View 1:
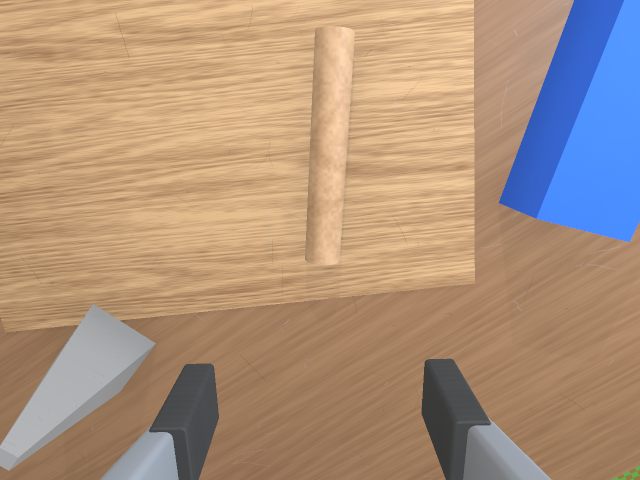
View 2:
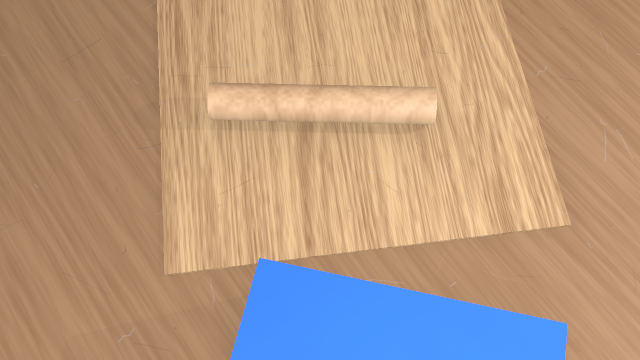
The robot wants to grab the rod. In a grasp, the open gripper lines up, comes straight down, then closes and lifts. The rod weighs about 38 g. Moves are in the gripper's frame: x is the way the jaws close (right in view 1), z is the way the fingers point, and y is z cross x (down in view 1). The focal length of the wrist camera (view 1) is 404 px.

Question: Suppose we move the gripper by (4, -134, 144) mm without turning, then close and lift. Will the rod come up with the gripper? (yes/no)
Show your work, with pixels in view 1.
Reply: Open fingertips: (261, 47) and (379, 45)
Their height above the table: 12 mm
Way in: clear.
The fingers overlap it by 11 mm from their tips.
Width at the pads: 23 mm
Once gripped, the pads press on it about 5° from head-on.
Weight: about 38 g
Center of mass: (328, 153), 64 mm horizontally from the middle of where it's gripped
The pads can hold that.
Answer: yes

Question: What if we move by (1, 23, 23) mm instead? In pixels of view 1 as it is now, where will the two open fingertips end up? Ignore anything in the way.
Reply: (238, 404) and (408, 401)

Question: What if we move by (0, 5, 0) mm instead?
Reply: (218, 403) and (421, 399)

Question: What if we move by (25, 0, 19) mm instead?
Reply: (291, 359) and (472, 356)

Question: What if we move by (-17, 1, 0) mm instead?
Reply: (168, 395) and (373, 391)
